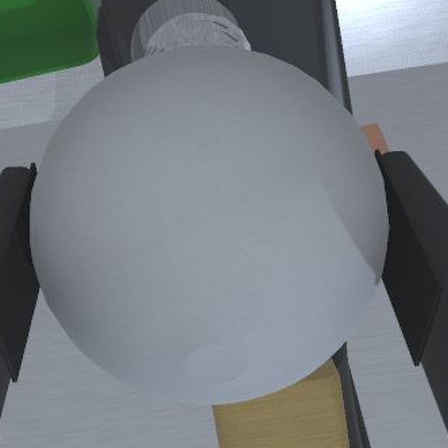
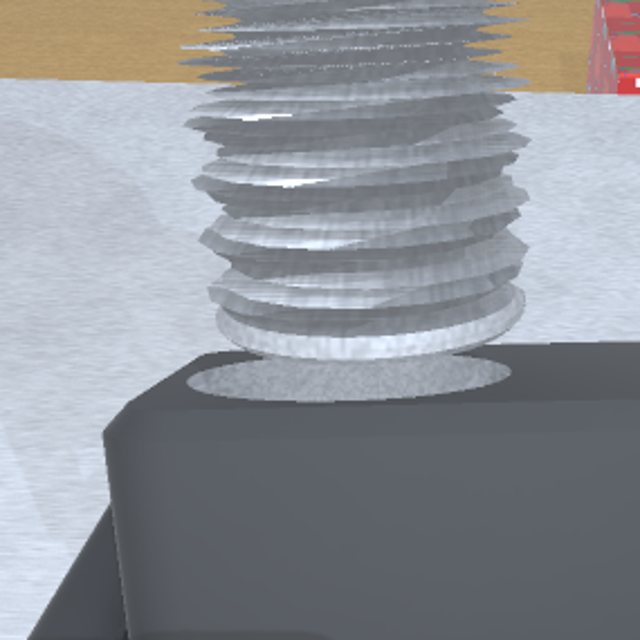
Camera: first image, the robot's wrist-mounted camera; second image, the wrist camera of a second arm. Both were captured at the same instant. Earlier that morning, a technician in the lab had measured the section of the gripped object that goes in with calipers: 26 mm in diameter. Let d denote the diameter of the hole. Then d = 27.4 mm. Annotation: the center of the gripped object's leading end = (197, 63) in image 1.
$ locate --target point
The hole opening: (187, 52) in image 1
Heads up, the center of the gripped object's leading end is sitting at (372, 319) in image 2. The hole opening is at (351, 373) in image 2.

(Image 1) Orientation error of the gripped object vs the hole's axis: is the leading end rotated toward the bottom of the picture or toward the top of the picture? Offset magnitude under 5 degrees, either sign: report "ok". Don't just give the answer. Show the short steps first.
Leading end at (197, 63)
50 mm back along its center line: (205, 191)
If it were straight, that would be at (199, 143)
The difference has a component of 50.3 px toward the bottom of the picture
At about 5.53 px/mm, that's 50.3 / 5.53 = 9.1 mm
Its rear end leans asin(9.1 / 50) = 10° that way, so its leading end points toward the top of the picture
Answer: Up
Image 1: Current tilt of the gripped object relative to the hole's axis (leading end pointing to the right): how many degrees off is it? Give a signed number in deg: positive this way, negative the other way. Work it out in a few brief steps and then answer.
Leading end at (197, 63)
50 mm back along its center line: (205, 191)
If it were straight, that would be at (199, 143)
The difference has a component of 6.5 px to the right
At about 6.05 px/mm, that's 6.5 / 6.05 = 1.1 mm
Its rear end leans asin(1.1 / 50) = 1° that way, so its leading end points to the left
Answer: -1
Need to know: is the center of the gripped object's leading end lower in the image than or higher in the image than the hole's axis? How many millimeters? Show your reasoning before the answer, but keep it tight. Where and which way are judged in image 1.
Leading end at (197, 63), hole at (187, 52)
Gap along the axis ≈ 4.7 mm
Pushed straight in, it lands at (197, 58)
Its miss has a component of 6.1 px toward the bottom of the picture
Scale that way ≈ 4.15 px/mm
Offset = 6.1 / 4.15 = 1.5 mm
Answer: Lower, 1.5 mm
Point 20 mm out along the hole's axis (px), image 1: (186, 75)
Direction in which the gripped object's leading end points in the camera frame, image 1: [-0.03, -0.62, 0.79]
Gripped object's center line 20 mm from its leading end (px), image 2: (354, 49)
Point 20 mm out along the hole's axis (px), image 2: (338, 120)
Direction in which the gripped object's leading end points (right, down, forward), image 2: [0.03, 0.88, 0.48]
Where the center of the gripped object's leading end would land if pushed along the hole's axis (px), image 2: (374, 376)
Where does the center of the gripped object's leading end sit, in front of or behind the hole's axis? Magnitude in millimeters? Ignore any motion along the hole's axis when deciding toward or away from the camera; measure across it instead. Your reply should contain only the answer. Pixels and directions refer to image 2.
In front, 2.0 mm
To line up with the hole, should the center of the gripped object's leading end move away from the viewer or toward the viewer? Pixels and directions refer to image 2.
Away
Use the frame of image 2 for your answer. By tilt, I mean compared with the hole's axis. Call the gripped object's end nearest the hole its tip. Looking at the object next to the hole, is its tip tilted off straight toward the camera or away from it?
Its tip is tilted off away from the camera.
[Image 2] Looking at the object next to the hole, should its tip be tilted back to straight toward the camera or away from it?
Its tip should be tilted back toward the camera.
